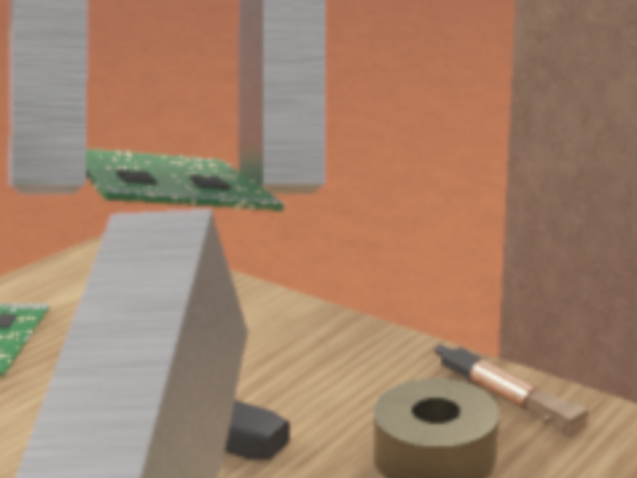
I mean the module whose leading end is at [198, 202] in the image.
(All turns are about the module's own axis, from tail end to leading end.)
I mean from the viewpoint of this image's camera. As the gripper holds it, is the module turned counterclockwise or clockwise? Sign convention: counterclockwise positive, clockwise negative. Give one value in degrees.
-5

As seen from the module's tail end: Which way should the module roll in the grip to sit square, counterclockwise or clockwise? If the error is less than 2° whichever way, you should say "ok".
Clockwise

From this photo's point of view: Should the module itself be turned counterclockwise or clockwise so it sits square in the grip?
Counterclockwise

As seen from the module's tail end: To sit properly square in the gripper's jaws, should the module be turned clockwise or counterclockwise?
Clockwise
